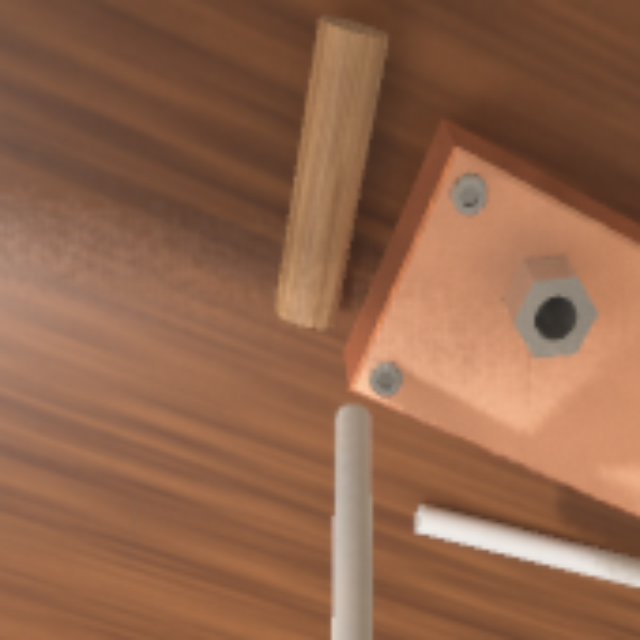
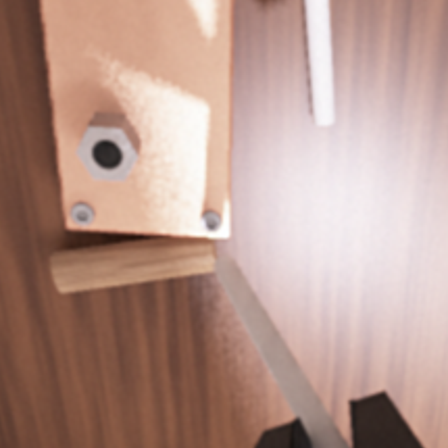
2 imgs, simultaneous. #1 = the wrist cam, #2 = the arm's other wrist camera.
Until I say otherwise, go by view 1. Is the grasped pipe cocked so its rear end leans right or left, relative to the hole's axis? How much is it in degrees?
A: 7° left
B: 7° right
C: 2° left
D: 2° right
A

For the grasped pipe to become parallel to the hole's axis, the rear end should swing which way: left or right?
Right

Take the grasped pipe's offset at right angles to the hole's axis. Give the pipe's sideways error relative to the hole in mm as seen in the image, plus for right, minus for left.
-40 mm

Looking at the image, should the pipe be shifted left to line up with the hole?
No

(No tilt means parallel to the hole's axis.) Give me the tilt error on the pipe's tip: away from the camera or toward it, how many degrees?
Toward the camera, 11°

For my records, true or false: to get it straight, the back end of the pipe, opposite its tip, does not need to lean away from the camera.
True

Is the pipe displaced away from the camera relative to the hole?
Yes

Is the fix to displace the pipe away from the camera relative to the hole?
No
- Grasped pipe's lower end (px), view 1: [353, 419]
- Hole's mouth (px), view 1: [555, 318]
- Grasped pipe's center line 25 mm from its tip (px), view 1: [353, 509]
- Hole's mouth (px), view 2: [107, 154]
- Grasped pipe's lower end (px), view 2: [225, 266]
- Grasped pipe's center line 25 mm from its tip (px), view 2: [247, 304]
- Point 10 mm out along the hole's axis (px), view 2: [102, 168]
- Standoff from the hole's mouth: 4 mm
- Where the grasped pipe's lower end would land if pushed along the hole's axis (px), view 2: [225, 259]
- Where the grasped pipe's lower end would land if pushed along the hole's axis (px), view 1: [352, 409]

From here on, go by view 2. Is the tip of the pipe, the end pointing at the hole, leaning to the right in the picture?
No
